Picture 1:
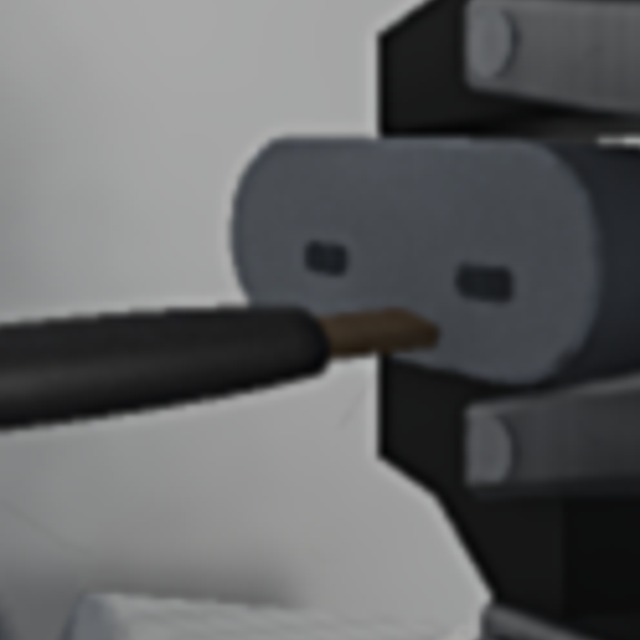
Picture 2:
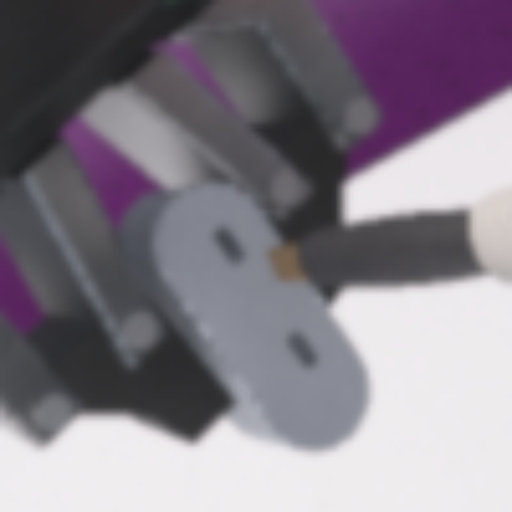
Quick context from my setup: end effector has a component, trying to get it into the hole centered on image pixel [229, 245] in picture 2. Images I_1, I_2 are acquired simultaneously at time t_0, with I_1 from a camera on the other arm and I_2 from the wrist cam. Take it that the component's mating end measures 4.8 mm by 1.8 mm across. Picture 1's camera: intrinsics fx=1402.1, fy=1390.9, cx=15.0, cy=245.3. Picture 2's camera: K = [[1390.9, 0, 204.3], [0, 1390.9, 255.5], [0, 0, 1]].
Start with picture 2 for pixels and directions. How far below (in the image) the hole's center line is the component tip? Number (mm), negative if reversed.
2.8
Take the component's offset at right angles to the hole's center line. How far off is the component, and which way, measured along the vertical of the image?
2.8 mm toward the bottom
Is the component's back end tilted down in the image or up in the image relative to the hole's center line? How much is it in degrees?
Up, 2°
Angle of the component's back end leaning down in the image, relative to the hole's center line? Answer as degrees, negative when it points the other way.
-2
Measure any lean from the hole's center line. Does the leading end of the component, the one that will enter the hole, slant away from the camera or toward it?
toward
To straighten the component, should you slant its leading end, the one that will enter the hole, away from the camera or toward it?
away
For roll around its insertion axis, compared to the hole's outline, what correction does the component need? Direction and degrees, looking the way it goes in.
Counterclockwise 12°
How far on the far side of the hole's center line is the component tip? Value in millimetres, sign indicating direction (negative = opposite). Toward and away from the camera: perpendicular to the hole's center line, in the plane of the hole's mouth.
6.5
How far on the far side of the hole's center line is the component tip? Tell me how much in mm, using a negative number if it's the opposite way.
6.5
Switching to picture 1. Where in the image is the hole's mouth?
[484, 283]
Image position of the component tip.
[417, 327]
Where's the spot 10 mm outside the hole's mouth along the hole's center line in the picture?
[363, 286]
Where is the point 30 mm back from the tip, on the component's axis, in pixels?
[33, 373]
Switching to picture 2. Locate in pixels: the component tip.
[277, 264]
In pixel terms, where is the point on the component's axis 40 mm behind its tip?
[456, 244]
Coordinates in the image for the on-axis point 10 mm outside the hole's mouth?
[261, 243]
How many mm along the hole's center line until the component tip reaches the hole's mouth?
0.2 mm
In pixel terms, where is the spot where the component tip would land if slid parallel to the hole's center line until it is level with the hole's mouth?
[276, 264]
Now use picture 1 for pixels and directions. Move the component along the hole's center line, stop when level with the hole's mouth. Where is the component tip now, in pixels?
[420, 327]
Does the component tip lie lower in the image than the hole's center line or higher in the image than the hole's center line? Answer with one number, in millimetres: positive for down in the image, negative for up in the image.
2.9
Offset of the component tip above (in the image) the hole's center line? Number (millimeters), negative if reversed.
-2.9
